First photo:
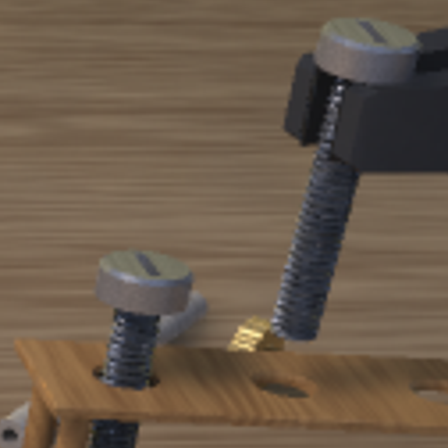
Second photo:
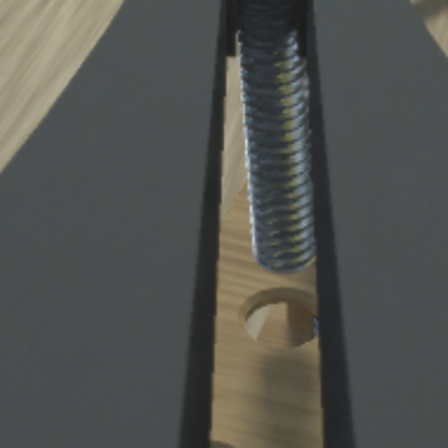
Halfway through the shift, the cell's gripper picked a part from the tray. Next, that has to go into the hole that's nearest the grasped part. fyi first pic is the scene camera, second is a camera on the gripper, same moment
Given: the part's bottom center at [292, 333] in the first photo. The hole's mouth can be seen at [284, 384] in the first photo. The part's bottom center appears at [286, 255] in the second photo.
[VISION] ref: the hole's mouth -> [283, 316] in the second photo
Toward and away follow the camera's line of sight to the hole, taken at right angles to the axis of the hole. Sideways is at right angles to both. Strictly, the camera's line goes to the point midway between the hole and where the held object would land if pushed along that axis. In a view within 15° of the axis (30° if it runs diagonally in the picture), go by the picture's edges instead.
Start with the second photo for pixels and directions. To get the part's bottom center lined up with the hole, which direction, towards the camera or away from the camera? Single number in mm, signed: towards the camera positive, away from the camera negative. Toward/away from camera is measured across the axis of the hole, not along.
0.3
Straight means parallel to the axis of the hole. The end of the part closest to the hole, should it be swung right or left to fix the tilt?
It should be swung left.
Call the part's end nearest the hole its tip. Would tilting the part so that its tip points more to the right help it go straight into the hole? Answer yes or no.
no
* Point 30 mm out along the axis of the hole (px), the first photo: [322, 214]
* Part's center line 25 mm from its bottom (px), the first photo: [329, 193]
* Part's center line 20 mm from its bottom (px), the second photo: [277, 114]
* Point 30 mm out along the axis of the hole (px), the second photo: [284, 107]
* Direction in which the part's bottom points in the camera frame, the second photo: [0.06, 0.91, 0.40]
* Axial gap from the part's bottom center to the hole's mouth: 9.0 mm
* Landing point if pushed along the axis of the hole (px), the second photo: [285, 314]
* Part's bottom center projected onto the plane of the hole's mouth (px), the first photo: [281, 383]
